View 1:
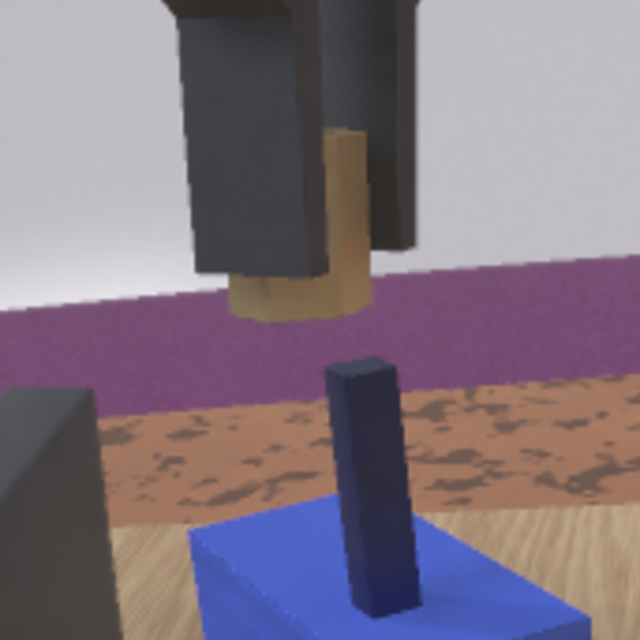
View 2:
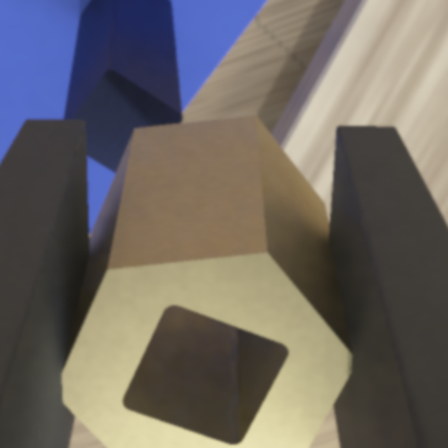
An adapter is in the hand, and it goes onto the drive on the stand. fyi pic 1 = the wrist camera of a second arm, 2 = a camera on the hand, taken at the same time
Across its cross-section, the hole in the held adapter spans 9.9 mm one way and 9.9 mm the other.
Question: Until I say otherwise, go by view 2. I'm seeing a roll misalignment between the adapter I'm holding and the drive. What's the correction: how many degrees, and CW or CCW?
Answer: 13° CW
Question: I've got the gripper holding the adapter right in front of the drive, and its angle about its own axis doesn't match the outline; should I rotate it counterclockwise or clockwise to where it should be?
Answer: Rotate it 13° clockwise.
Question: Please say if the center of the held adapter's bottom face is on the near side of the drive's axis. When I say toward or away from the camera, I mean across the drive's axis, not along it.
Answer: no
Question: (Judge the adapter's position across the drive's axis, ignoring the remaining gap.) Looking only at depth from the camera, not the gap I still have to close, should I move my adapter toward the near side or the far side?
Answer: Toward the near side.
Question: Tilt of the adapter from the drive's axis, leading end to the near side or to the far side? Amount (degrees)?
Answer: far side, 1°
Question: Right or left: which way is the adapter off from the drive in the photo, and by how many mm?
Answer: Right, 8.2 mm
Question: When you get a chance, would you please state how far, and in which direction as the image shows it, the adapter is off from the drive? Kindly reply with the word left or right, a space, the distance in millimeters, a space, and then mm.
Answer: right 8.2 mm
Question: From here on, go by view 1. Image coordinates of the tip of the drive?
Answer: (360, 366)
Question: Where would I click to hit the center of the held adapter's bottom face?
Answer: (301, 310)
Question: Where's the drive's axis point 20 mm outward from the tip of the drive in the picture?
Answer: (347, 245)
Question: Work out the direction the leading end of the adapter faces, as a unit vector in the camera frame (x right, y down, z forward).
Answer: [0.00, 0.96, 0.29]
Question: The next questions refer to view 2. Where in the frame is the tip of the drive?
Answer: (121, 127)
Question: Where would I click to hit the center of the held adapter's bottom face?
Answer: (208, 215)
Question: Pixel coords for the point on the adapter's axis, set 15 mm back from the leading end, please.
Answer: (206, 292)
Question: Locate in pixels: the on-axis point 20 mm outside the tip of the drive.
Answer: (118, 215)
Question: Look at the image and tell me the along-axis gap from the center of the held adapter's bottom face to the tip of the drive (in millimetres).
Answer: 11.2 mm
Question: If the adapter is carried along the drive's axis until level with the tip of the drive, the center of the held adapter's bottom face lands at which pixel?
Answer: (202, 166)
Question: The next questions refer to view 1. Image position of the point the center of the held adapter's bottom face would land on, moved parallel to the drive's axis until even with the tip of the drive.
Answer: (308, 379)
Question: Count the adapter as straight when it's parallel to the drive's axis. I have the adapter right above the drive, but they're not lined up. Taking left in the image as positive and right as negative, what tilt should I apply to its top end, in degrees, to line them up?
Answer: 3°
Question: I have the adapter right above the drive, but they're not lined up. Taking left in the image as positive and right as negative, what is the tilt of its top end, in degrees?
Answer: -3°
